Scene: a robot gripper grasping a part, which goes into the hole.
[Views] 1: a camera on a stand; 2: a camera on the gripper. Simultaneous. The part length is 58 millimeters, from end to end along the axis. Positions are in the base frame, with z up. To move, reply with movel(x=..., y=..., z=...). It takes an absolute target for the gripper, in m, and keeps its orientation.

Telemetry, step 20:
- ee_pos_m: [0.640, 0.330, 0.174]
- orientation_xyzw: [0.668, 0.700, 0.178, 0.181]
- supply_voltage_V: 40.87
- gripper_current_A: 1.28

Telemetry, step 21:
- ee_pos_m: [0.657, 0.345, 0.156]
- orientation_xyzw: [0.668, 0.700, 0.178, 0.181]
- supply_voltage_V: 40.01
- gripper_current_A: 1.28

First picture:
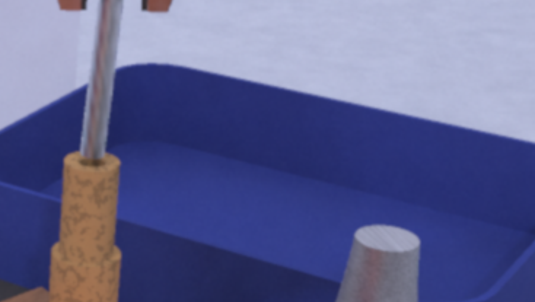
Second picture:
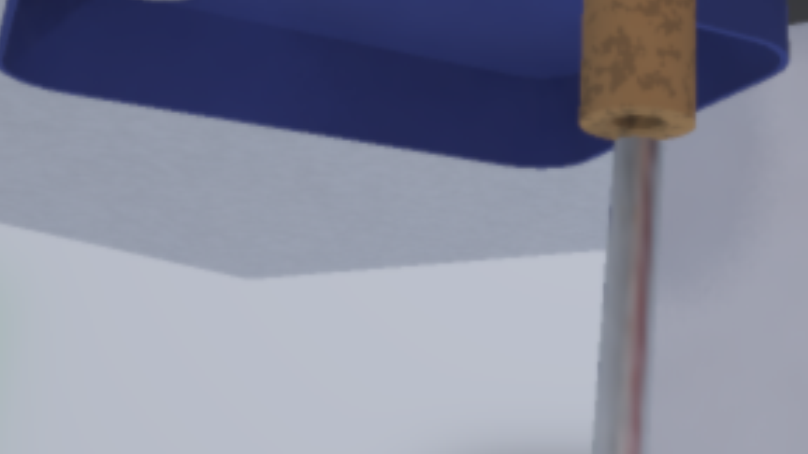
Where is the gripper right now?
[0.657, 0.345, 0.156]
